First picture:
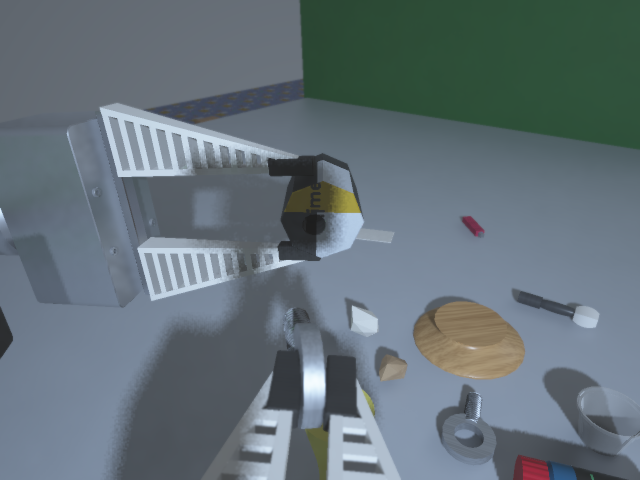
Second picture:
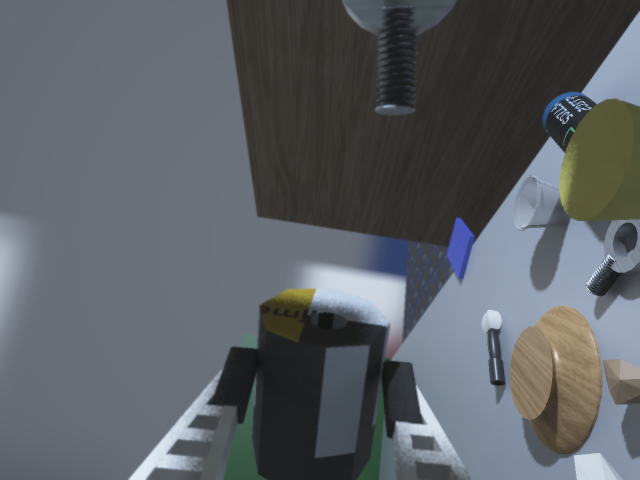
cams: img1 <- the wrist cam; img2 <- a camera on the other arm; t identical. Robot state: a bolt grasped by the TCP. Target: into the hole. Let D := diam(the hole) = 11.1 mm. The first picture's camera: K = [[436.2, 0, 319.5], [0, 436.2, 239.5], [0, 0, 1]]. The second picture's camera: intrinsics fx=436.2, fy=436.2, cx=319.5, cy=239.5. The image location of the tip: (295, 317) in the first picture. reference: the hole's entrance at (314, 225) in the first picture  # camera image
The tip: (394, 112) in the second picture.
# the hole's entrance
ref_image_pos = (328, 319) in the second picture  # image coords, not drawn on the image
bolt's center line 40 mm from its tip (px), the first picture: (310, 388)
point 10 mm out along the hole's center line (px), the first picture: (314, 233)
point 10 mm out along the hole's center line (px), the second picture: (331, 289)
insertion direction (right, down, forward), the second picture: [-0.09, 0.95, 0.29]
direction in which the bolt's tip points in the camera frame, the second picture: [-0.02, 0.99, 0.13]
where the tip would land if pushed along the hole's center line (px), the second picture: (365, 334)
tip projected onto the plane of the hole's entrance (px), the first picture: (301, 245)
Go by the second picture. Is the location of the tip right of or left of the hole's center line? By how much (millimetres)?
right, 11.1 mm
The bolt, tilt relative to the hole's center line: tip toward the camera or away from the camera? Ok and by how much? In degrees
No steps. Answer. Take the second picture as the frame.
toward, 9.1°
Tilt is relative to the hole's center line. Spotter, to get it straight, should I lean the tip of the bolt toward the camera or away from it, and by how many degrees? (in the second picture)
Away from the camera, 9.1°
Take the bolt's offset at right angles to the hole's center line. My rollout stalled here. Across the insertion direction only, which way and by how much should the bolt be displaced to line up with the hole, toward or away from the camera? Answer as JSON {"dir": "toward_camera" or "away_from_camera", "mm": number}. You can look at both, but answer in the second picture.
{"dir": "away_from_camera", "mm": 6.3}
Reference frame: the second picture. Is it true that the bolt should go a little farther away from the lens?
Yes
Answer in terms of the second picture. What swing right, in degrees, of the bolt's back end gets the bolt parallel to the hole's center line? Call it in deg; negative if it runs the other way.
+4.8
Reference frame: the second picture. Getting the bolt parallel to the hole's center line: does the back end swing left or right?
right
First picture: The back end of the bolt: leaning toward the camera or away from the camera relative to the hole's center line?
toward
